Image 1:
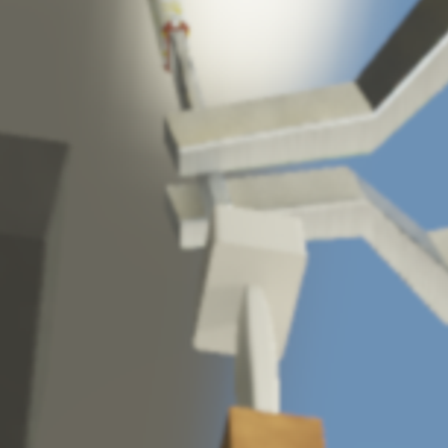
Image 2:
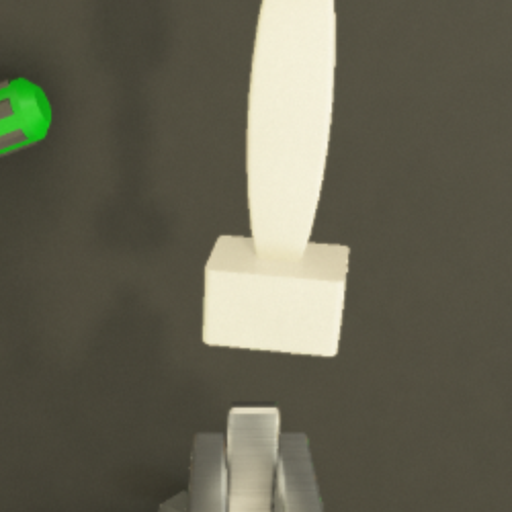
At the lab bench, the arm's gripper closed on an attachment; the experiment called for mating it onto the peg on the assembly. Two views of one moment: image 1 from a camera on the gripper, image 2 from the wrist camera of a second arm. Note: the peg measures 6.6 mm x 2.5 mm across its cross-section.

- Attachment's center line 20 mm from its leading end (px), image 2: (286, 162)
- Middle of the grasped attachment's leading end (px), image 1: (245, 263)
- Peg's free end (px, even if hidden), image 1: (223, 228)
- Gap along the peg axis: 11.5 mm
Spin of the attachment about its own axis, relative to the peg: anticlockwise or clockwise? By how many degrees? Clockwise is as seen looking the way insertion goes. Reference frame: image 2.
Clockwise, 10°
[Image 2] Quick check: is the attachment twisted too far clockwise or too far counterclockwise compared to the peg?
clockwise
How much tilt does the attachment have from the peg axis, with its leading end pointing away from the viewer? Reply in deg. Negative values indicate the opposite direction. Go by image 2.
-6
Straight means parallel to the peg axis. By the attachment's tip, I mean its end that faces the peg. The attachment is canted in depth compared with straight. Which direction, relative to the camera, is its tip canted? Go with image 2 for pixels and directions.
Toward the camera
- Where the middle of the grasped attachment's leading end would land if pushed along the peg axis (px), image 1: (233, 216)
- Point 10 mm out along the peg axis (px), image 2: (257, 335)
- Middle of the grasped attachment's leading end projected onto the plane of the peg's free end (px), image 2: (268, 410)
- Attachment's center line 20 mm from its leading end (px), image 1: (253, 352)
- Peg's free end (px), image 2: (254, 404)
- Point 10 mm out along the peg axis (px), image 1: (233, 269)
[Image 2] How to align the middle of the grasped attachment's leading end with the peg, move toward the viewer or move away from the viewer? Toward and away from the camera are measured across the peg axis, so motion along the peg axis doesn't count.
Away
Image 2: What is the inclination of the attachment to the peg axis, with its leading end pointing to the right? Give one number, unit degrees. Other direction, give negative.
-1
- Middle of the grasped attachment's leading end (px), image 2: (273, 331)
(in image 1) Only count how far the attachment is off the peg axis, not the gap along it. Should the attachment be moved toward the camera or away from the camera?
away from the camera
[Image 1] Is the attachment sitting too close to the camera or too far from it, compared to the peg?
Too close
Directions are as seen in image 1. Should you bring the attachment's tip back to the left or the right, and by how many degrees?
The left, 5°
